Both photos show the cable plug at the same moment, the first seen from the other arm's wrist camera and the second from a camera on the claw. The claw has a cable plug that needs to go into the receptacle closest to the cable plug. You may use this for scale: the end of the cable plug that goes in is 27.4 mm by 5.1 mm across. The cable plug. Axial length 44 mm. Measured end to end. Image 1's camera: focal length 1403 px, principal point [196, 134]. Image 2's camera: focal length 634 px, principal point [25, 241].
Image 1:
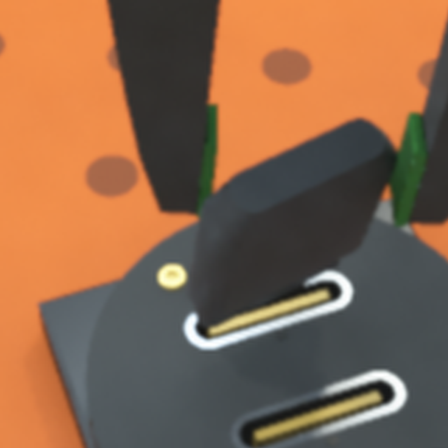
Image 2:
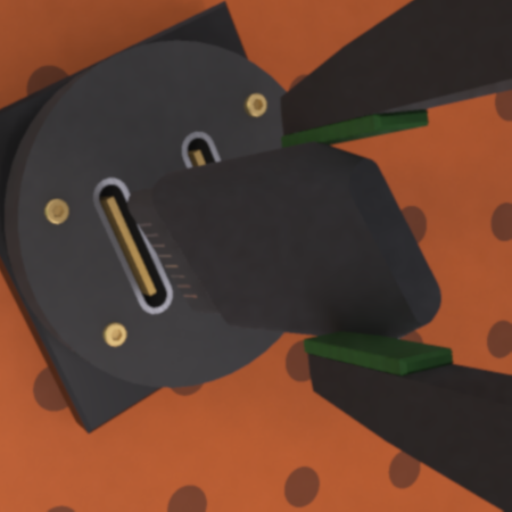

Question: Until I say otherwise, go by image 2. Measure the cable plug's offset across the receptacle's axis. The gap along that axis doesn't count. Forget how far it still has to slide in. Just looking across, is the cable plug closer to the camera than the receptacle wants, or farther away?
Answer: farther away
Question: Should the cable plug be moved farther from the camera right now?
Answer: No
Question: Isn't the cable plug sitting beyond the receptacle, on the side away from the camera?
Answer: Yes
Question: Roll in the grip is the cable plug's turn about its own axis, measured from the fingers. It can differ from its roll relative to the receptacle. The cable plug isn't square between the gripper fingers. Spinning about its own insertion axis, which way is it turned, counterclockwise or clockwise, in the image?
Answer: counterclockwise
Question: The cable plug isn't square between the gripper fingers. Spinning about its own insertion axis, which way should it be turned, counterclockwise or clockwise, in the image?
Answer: clockwise
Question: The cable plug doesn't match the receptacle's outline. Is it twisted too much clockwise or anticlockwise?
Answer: anticlockwise
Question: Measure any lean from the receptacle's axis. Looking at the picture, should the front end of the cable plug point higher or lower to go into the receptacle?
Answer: higher
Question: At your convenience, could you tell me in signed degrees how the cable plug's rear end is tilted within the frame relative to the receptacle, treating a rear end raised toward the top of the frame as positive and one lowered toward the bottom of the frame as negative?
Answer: +7.8°
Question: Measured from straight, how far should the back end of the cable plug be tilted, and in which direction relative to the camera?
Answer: 10.3°, toward the camera
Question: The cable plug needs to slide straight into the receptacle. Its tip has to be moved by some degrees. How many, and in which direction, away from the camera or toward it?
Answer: 10.3 degrees, away from the camera.
